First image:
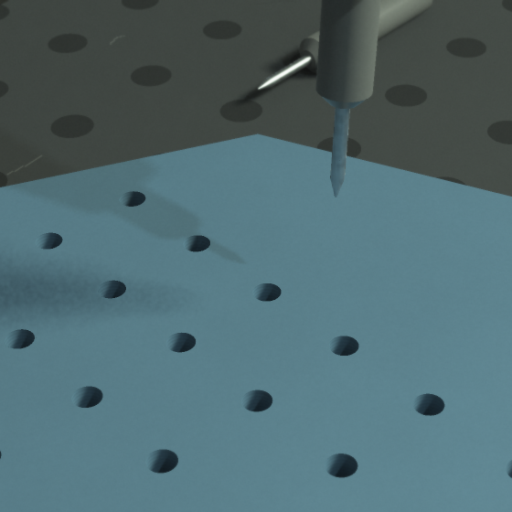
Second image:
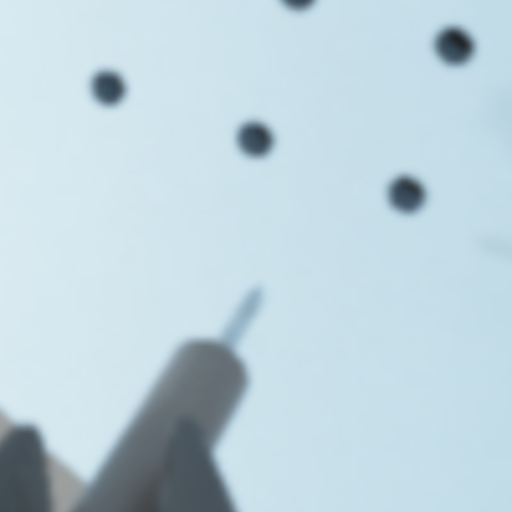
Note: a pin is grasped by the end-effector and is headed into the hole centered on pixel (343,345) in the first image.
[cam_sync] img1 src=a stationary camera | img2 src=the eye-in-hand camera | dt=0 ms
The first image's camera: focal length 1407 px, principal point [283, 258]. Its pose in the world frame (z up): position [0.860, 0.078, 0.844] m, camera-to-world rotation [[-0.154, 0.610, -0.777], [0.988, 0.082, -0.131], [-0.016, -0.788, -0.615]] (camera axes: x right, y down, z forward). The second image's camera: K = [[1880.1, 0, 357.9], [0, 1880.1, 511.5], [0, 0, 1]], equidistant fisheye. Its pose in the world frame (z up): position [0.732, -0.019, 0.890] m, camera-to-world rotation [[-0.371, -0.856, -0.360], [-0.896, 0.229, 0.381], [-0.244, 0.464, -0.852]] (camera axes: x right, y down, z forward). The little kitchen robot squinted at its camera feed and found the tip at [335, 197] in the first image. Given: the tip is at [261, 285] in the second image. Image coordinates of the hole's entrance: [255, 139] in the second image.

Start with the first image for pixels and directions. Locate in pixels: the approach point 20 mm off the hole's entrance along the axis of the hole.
[345, 242]
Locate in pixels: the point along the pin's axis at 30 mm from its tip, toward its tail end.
[350, 11]
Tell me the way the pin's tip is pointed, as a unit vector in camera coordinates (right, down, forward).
[-0.05, 0.85, 0.53]
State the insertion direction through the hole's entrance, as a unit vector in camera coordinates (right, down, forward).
[0.02, 0.79, 0.62]
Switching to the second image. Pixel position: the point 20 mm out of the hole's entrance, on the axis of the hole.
[197, 197]
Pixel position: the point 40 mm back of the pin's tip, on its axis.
[129, 508]
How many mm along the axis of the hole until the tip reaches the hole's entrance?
20 mm
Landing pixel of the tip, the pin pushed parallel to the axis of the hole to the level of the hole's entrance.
[314, 220]
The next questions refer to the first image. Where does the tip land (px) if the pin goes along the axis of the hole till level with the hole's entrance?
[334, 299]
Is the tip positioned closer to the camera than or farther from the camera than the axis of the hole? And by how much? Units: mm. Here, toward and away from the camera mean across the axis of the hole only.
farther, 11 mm
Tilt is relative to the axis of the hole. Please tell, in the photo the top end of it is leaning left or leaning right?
right
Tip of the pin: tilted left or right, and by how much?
Left by 3°
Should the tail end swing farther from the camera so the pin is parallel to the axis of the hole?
no
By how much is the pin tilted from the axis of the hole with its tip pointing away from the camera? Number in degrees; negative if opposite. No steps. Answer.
-6
